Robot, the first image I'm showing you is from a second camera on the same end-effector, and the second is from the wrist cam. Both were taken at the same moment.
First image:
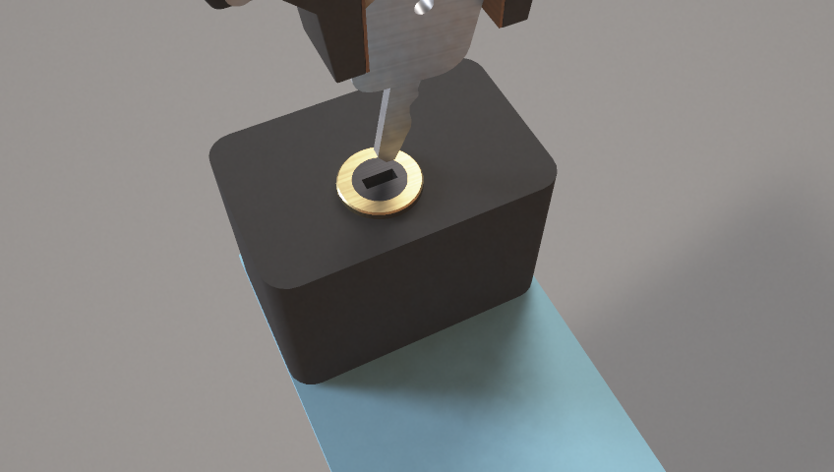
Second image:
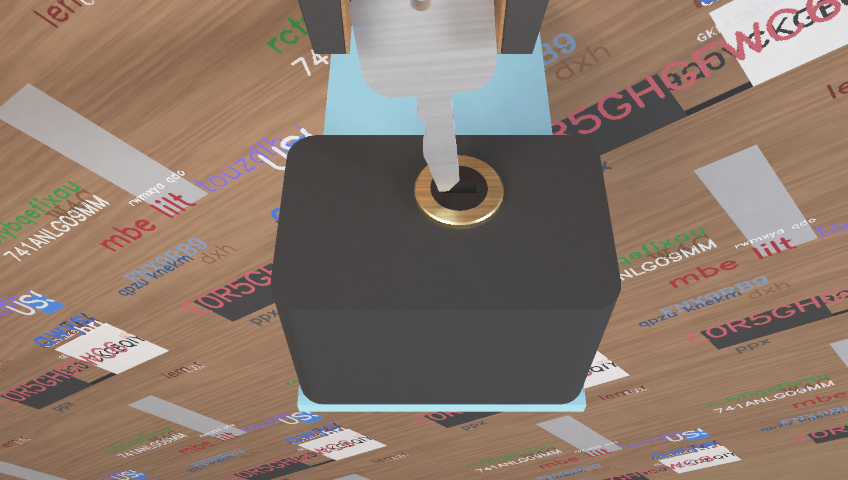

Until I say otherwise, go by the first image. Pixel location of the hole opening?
[379, 178]

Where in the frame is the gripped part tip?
[388, 157]

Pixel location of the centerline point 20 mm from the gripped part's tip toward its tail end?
[399, 101]

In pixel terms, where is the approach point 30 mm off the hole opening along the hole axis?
[374, 86]

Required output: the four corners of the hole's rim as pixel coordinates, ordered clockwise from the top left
[361, 180], [392, 168], [397, 177], [366, 189]

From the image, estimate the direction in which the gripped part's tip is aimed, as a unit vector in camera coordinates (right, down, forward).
[-0.15, 0.51, 0.85]

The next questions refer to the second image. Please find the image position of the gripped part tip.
[443, 187]

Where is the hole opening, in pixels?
[459, 187]

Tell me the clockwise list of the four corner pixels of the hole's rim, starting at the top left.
[441, 182], [476, 182], [476, 193], [441, 193]

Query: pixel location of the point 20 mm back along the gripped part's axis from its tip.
[435, 118]

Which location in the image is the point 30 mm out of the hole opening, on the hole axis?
[464, 94]

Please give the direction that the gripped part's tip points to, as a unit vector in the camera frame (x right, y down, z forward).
[0.11, 0.66, 0.74]

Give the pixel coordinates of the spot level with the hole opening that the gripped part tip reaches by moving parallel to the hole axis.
[443, 196]

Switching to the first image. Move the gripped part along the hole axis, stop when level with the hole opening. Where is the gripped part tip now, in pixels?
[388, 166]

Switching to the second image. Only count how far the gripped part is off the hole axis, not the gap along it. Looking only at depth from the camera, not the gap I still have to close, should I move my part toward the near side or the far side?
Toward the far side.

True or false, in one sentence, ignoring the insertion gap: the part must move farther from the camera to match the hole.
True, it must move farther from the camera.

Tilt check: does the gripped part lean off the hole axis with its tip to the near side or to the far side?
near side

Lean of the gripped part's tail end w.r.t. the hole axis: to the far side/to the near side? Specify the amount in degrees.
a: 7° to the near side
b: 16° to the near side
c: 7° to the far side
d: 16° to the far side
c

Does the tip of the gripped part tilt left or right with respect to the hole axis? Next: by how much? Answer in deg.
right, 6°

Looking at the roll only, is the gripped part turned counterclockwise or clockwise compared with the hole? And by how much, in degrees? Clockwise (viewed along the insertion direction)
0°

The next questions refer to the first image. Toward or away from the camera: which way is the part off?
Away from the camera
